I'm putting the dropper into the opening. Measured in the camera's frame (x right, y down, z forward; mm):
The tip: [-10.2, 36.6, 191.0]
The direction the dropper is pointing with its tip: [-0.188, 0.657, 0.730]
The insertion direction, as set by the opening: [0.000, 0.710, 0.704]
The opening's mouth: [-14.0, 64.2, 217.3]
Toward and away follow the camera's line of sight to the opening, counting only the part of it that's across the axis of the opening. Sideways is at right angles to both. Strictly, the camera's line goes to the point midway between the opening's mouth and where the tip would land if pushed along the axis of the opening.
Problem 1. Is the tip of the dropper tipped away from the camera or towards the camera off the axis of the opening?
Away
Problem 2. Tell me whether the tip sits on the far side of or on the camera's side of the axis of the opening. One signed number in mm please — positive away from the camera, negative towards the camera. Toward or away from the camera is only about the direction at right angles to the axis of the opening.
0.4
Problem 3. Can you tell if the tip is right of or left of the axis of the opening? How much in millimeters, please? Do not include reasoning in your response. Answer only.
3.9 mm right
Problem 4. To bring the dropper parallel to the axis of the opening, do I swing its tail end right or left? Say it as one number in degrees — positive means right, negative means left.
-10
